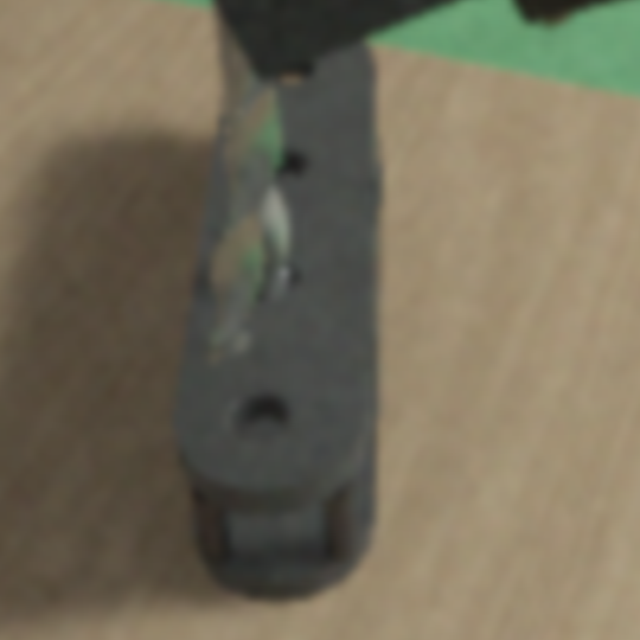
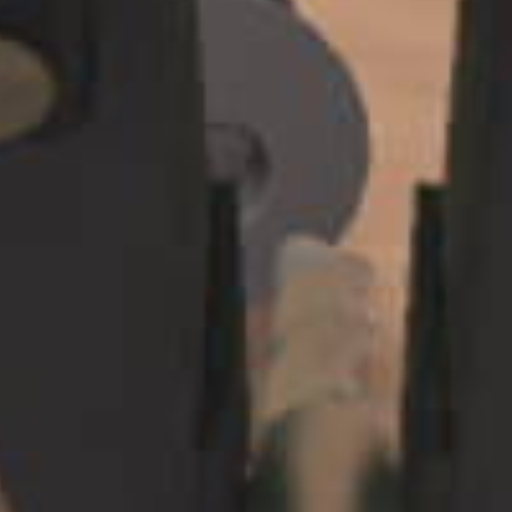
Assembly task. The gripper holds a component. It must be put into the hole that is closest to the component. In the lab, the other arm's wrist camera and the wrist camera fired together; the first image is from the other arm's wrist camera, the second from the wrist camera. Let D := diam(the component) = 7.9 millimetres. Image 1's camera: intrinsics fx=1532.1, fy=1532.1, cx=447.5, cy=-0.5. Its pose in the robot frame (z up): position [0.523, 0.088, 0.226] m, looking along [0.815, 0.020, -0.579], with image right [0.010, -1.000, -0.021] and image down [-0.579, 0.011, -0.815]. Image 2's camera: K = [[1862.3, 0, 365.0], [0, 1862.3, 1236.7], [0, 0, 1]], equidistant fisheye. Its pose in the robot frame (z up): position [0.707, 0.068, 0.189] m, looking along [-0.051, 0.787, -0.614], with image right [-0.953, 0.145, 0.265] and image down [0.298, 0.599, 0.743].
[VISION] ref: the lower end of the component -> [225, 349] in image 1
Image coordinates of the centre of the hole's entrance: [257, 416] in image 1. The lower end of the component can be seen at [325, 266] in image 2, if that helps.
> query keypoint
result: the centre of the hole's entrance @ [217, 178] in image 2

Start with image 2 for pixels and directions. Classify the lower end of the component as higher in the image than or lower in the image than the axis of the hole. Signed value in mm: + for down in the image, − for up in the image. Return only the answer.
+1.8
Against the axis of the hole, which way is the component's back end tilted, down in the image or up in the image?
up
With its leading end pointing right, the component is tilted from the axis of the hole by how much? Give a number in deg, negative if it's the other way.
+14
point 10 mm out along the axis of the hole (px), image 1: [251, 374]
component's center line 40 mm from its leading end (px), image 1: [256, 115]
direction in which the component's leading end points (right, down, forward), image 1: [-0.16, 0.91, 0.38]
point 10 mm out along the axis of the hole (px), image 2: [241, 212]
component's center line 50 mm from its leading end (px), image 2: [324, 455]
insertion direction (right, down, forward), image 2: [-0.27, -0.74, 0.61]
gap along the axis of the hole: 20.3 mm
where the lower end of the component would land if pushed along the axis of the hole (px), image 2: [267, 192]
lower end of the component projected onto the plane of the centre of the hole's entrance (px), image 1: [239, 437]
